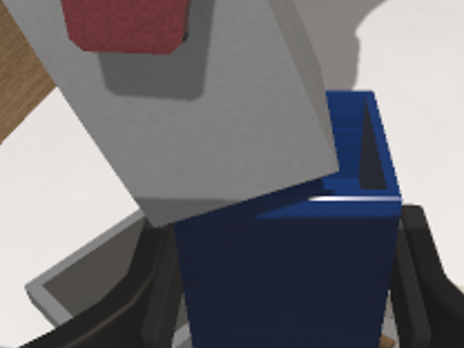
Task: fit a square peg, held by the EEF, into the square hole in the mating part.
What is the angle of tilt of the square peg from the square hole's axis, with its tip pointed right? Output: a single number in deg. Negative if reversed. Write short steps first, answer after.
Tip at (245, 144)
10 mm back along its center line: (213, 81)
If it were straight, that would be at (243, 72)
The difference has a component of 30.0 px left
At about 8.55 px/mm, that's 30.0 / 8.55 = 3.5 mm
Its back end leans asin(3.5 / 10) = 20° that way, so its tip points right
=> +20
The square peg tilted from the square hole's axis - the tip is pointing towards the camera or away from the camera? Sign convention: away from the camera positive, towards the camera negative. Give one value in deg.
+5
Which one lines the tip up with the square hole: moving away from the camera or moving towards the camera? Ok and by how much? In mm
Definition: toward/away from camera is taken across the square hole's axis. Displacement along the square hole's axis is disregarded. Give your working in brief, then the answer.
Tip at (245, 144), square hole at (285, 136)
Gap along the axis ≈ 4.6 mm
Pushed straight in, it lands at (247, 174)
Its miss has a component of 37.9 px towards the camera
Scale that way ≈ 4.07 px/mm
Offset = 37.9 / 4.07 = 9.3 mm
=> Away, 9.3 mm
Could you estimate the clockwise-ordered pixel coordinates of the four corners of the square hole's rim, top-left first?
(206, 94), (364, 94), (387, 189), (184, 189)
